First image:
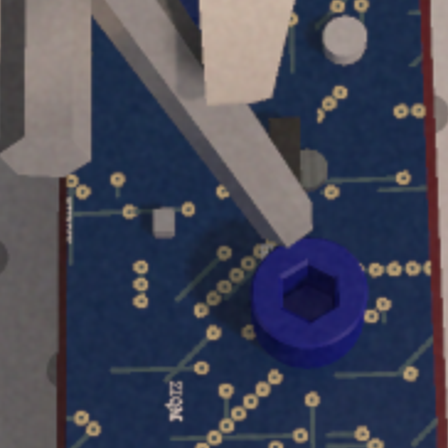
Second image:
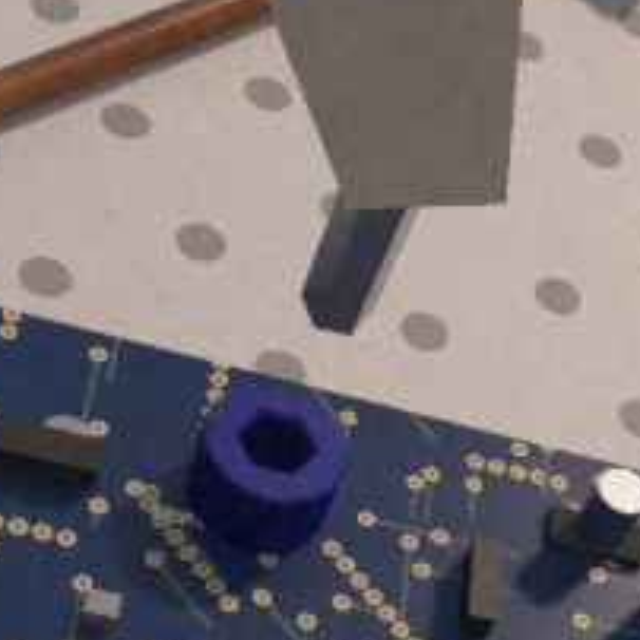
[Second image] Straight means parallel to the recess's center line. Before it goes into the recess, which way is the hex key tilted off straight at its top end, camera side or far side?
Camera side

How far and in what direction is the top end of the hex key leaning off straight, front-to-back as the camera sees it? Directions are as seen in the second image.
17° toward the camera

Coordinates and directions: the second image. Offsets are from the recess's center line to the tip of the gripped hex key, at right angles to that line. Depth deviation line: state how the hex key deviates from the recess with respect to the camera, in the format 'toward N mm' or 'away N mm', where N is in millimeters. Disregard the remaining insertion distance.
toward 3 mm

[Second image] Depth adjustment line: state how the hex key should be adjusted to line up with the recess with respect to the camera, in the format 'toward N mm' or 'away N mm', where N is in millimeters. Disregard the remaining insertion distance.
away 3 mm

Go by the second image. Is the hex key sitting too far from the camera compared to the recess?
No
